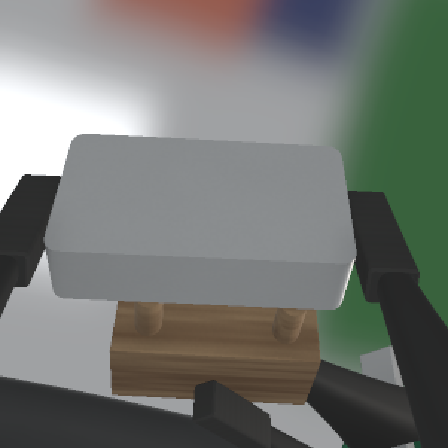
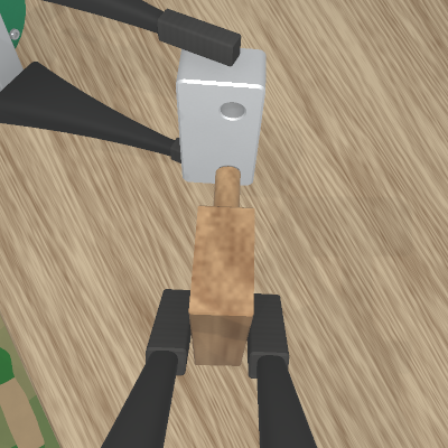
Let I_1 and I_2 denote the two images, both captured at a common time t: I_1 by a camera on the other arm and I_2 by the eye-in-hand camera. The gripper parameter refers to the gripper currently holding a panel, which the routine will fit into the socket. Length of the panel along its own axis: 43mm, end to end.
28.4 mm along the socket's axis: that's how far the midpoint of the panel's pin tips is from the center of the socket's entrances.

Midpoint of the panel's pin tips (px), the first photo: (222, 296)
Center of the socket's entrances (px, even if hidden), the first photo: (196, 225)
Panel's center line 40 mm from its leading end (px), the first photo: (210, 369)
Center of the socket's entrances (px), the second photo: (230, 144)
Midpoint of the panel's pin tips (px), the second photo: (226, 202)
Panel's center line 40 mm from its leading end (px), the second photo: (219, 334)
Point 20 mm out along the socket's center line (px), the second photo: (227, 191)
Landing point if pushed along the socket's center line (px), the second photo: (231, 131)
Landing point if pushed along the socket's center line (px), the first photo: (229, 227)

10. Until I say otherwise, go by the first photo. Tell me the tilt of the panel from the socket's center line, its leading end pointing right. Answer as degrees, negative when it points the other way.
2

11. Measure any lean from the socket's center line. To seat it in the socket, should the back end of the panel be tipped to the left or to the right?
right

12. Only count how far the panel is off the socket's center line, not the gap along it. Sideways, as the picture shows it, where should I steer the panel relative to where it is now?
Further left
